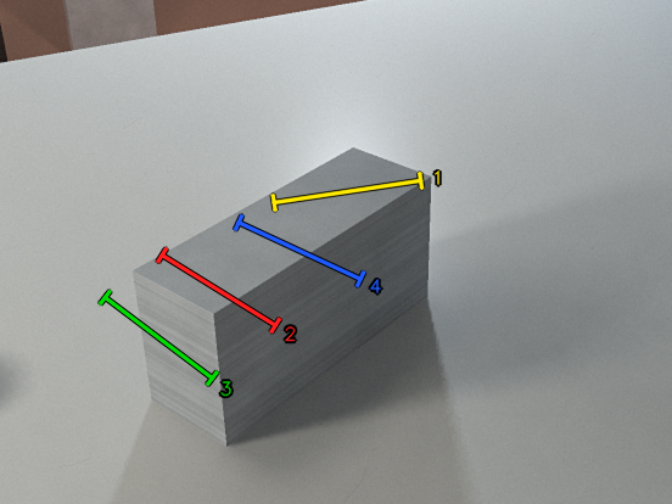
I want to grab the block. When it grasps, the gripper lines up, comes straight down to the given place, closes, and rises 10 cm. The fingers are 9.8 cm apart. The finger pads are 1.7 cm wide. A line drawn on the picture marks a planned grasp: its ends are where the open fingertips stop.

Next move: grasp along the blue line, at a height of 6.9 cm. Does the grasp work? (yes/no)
yes
